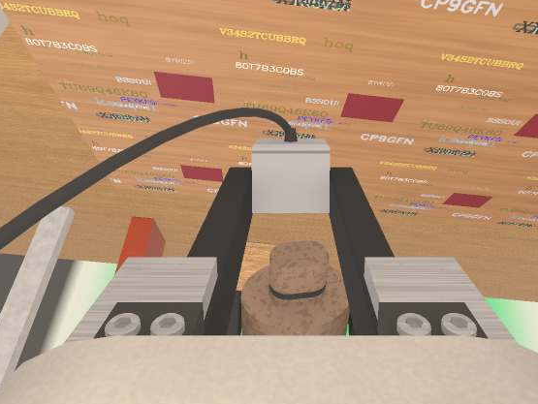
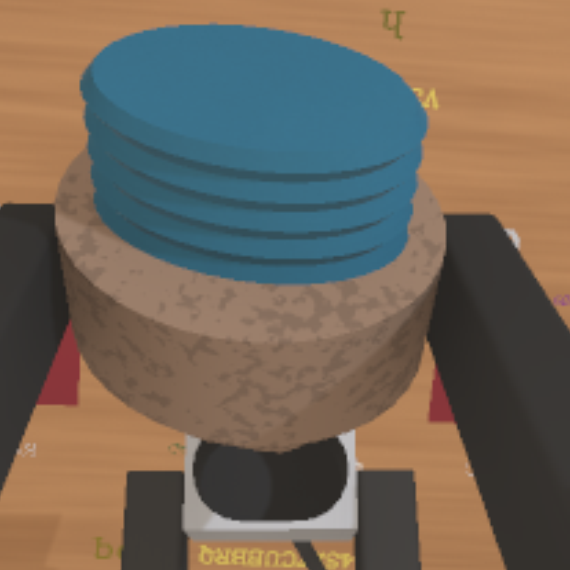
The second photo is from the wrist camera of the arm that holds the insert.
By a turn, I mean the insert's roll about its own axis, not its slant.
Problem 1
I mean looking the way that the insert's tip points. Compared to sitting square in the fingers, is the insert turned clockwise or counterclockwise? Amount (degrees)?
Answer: 9.9° clockwise
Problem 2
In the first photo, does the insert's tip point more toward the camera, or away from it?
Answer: Toward
